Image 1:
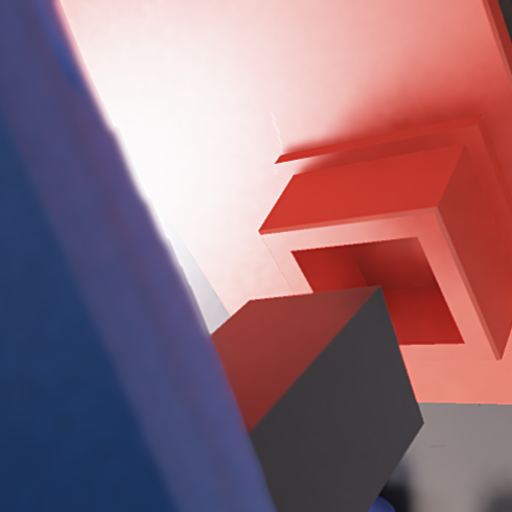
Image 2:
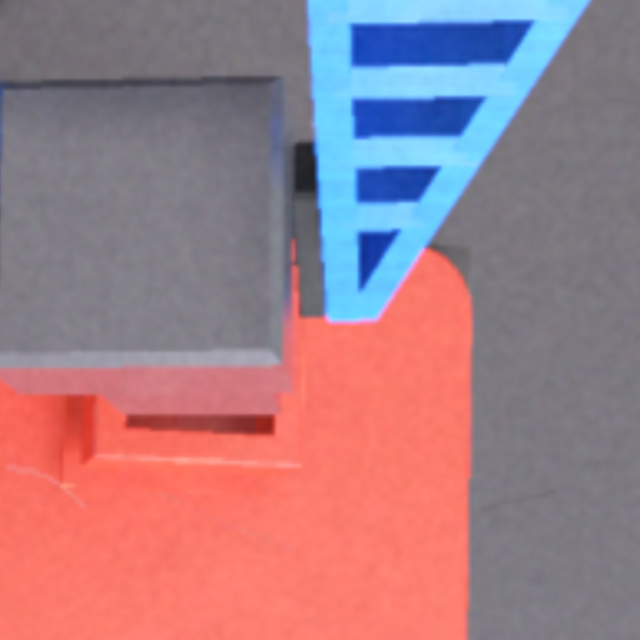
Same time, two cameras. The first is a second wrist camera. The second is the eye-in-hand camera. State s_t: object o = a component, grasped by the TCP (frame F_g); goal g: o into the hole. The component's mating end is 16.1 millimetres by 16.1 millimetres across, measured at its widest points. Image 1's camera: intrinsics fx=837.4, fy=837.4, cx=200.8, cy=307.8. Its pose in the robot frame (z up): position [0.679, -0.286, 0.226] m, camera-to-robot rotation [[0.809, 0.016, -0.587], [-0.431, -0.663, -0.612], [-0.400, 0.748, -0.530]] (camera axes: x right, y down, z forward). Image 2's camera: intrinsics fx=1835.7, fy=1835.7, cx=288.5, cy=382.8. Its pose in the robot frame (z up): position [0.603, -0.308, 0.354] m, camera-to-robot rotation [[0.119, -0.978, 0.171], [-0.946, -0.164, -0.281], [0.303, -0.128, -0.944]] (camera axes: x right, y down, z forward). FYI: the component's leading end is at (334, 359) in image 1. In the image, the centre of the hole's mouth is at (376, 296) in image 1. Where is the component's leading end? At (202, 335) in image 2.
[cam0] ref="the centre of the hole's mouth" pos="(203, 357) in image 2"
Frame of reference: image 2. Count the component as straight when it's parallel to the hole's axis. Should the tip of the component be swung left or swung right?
It should be swung left.
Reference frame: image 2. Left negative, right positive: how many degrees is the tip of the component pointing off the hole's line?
16.3°
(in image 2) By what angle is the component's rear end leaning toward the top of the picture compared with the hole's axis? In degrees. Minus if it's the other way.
1.4
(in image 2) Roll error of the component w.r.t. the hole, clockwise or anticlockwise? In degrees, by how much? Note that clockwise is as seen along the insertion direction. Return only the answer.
anticlockwise, 1.5 degrees
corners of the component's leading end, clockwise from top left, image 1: (249, 299), (380, 285), (424, 423), (295, 422)
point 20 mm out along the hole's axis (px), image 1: (314, 428)
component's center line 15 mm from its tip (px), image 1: (266, 438)
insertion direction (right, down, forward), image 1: [0.44, -0.69, 0.57]
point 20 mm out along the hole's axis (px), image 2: (239, 327)
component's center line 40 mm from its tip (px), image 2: (147, 241)
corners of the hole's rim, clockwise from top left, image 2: (130, 278), (278, 288), (274, 436), (124, 429)
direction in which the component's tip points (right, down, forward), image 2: [0.06, 0.16, 0.99]
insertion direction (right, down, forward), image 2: [-0.22, 0.13, 0.97]
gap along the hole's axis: 12 mm
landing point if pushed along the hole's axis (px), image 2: (181, 353)
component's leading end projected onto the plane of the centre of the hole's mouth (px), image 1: (371, 282)
